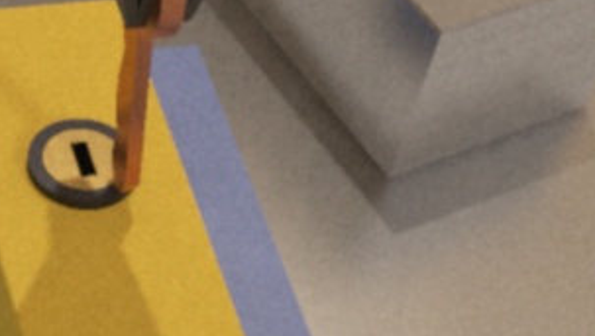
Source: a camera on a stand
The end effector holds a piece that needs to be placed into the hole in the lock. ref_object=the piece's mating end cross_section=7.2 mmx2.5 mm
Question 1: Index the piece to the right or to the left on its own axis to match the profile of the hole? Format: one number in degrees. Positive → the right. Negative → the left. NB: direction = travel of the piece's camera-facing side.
-3
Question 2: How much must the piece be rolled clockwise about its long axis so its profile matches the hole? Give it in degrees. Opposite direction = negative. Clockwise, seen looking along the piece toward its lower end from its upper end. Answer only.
3
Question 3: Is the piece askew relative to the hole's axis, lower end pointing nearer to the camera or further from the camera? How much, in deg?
Nearer, 9 degrees
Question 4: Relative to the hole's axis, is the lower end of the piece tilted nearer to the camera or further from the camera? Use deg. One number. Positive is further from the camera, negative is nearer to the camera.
-9
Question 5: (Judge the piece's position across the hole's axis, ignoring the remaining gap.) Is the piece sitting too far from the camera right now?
No
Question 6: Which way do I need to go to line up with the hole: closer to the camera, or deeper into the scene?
Deeper into the scene.
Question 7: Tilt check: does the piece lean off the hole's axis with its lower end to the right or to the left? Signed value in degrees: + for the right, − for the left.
4
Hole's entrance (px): (83, 159)
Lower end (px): (123, 187)
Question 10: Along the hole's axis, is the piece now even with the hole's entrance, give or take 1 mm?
Yes
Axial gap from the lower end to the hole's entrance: 0.3 mm
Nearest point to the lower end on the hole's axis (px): (83, 157)
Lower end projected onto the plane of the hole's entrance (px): (123, 188)
